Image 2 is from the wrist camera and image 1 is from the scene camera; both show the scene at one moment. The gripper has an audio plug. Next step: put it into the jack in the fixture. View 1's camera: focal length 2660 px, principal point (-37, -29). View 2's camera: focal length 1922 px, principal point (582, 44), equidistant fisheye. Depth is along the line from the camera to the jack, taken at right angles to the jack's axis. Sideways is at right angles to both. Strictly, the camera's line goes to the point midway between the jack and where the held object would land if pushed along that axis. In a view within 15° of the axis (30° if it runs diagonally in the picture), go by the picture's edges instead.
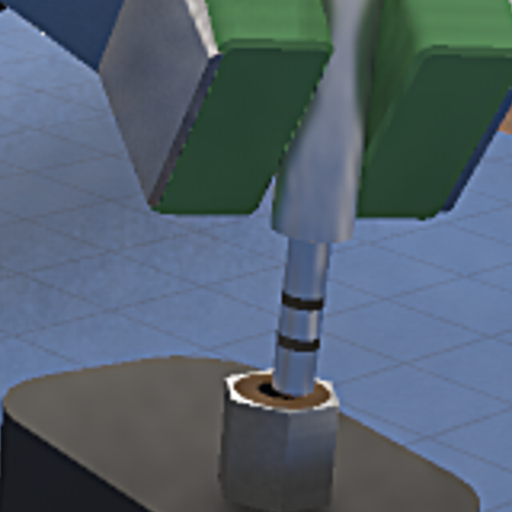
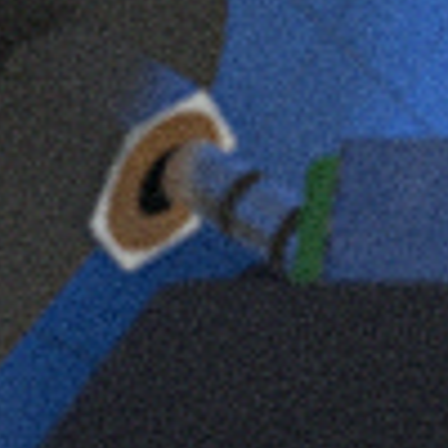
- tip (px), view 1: (291, 393)
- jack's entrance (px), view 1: (281, 390)
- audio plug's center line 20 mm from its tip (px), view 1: (320, 158)
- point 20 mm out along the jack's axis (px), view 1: (301, 157)
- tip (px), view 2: (181, 165)
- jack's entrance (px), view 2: (164, 181)
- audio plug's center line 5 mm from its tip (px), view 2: (253, 210)
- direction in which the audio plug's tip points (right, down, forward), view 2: [-0.80, -0.40, 0.44]
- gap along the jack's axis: 0.2 mm
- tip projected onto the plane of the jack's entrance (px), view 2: (178, 163)
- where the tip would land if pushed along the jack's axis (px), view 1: (291, 395)
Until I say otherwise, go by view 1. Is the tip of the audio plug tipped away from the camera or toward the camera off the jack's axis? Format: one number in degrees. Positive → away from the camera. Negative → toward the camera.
-1
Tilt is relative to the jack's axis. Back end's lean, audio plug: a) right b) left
a
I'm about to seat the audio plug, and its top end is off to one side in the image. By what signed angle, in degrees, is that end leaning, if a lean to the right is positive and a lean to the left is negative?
2°
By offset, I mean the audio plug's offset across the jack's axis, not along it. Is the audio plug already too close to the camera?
Yes
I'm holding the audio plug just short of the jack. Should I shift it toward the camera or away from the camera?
I should shift it away from the camera.
